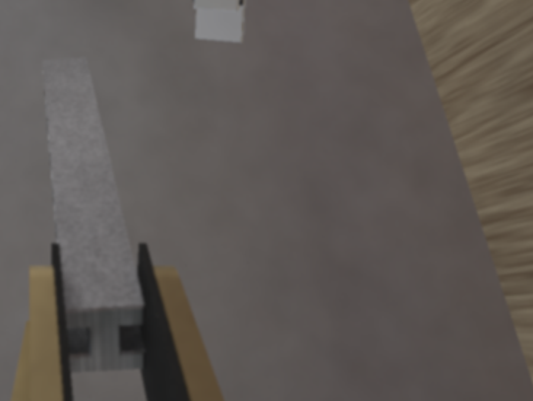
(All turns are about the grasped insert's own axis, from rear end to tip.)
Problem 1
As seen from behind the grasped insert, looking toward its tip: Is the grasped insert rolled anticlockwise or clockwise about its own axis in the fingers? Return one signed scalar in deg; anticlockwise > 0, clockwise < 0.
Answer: 4

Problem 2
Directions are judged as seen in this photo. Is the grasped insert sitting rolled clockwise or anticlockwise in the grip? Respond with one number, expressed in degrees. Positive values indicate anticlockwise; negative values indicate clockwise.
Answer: 4

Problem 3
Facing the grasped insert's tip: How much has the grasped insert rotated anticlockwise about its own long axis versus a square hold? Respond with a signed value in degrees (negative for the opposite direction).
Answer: -4

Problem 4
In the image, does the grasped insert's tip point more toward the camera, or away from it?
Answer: away
